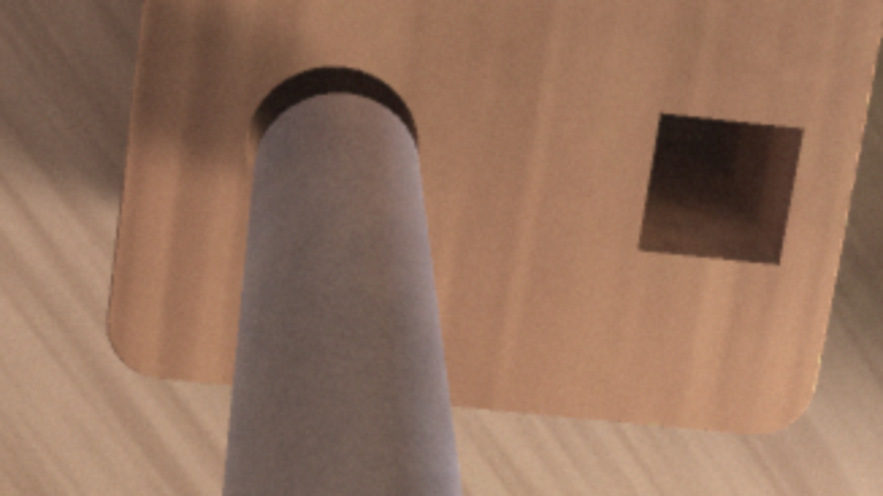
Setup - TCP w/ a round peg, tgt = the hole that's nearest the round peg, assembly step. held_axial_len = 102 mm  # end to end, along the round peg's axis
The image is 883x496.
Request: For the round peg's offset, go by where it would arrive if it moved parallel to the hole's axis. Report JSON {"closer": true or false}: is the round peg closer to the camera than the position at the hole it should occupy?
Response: {"closer": true}
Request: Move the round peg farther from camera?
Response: Yes
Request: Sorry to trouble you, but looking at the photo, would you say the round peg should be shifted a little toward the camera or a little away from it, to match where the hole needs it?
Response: away
